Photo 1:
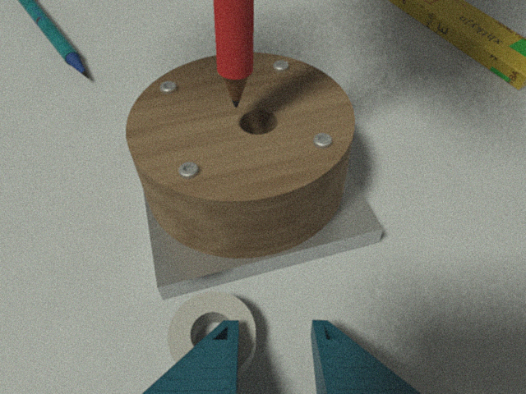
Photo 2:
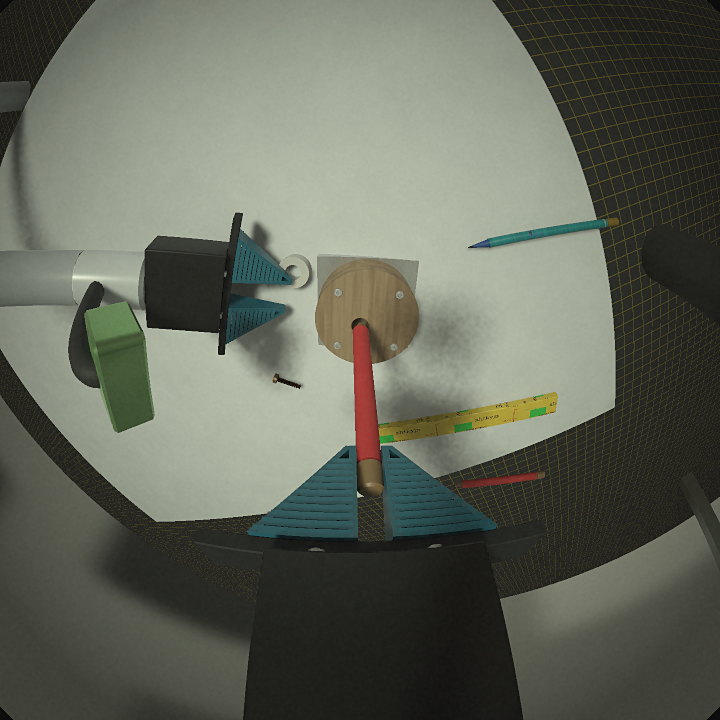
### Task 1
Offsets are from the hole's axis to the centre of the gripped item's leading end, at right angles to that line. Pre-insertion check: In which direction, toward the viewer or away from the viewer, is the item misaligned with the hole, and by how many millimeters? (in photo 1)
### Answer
Toward the viewer, 2.0 mm
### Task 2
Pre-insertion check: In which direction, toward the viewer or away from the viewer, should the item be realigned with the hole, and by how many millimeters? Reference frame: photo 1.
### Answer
Away from the viewer, 2.0 mm
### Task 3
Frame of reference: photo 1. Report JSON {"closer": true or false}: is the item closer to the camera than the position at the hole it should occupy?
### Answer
{"closer": true}
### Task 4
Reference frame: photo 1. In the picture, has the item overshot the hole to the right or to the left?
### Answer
It has overshot to the left.
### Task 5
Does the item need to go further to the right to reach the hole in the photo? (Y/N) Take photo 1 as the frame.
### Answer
Y
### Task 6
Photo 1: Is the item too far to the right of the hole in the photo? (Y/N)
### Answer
N
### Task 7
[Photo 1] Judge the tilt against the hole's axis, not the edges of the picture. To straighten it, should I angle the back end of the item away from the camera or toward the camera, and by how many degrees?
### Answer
Toward the camera, 2 degrees
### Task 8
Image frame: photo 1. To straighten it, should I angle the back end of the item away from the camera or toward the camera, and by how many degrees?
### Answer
Toward the camera, 2 degrees
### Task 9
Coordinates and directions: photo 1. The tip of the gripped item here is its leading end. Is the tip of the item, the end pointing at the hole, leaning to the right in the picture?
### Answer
No
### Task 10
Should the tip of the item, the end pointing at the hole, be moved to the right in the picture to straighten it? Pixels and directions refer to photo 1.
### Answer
Yes
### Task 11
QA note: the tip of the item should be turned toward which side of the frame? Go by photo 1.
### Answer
Right
